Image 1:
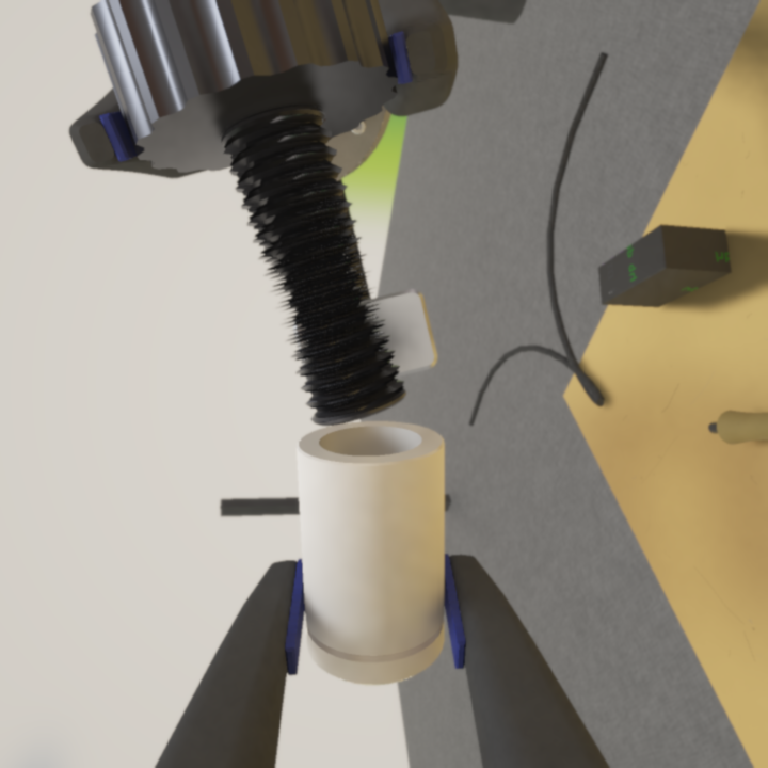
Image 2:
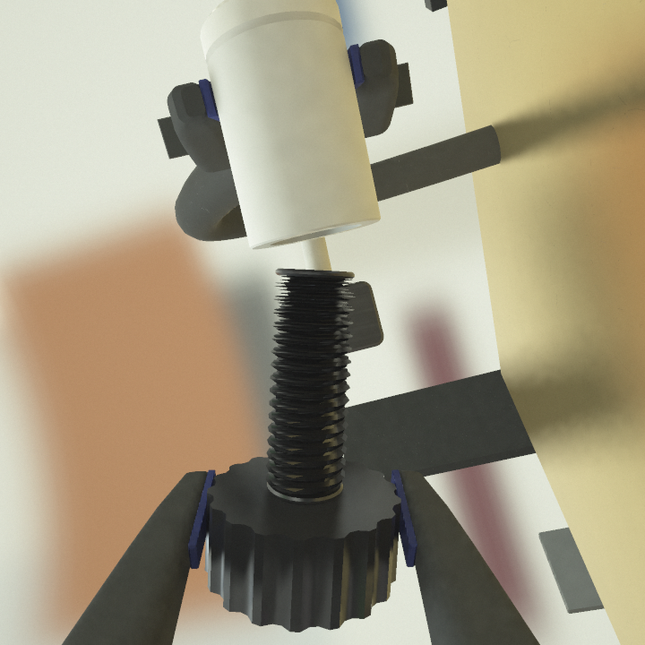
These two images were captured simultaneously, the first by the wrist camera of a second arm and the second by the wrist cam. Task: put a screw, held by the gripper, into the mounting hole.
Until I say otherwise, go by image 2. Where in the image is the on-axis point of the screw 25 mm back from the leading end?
[310, 372]

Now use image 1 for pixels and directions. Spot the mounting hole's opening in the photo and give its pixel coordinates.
[370, 439]

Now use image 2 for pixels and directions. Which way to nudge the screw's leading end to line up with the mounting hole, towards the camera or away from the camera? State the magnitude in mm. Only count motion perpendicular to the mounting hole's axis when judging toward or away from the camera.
4.8 mm towards

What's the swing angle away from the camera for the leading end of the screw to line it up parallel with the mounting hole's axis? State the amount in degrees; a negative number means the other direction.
-1

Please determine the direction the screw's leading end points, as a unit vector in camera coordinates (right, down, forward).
[0.05, -0.99, -0.10]

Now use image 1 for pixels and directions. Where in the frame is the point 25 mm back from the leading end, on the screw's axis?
[321, 285]

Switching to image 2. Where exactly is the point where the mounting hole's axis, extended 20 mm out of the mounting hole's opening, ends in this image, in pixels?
[334, 319]

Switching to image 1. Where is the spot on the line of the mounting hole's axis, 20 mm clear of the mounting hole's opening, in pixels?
[368, 344]

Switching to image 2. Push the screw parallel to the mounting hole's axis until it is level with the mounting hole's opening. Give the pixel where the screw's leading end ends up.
[308, 238]

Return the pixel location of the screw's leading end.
[315, 270]

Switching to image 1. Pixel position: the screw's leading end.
[360, 408]

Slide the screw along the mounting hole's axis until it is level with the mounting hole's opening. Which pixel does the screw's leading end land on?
[361, 447]

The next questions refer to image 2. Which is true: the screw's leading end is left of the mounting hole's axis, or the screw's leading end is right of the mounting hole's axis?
Left

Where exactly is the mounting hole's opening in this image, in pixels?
[315, 235]

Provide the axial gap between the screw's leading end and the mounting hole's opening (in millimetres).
7.8

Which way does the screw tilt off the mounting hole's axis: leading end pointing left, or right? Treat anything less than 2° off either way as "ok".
Right

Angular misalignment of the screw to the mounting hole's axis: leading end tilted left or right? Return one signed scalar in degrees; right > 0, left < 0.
15

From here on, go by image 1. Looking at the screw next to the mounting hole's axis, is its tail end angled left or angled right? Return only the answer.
Left

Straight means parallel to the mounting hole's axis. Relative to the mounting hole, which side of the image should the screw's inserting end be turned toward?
Left
